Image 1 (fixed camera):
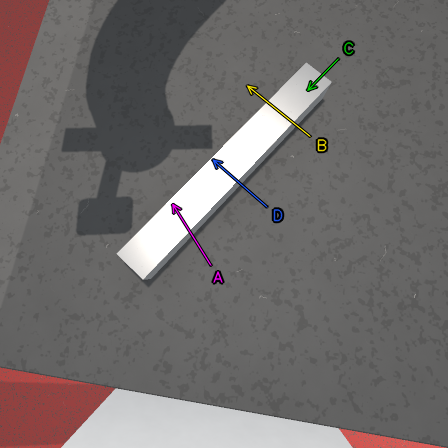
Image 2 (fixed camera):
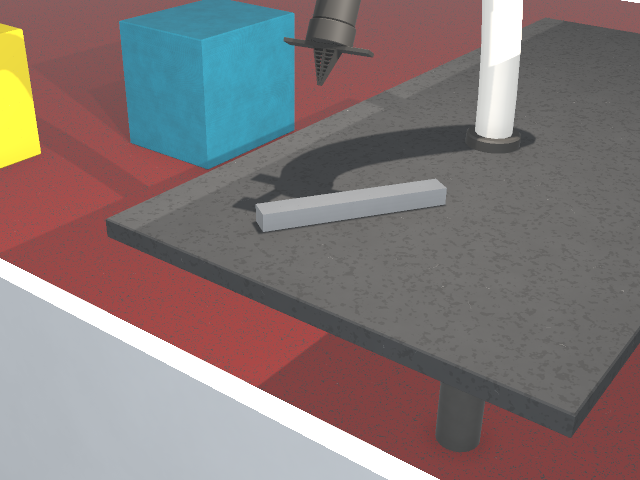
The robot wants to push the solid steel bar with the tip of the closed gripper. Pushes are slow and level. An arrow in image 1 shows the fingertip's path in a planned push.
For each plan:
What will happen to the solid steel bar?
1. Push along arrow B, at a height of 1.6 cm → It slides, and turns counterclockwise by about 30° (seen from above).
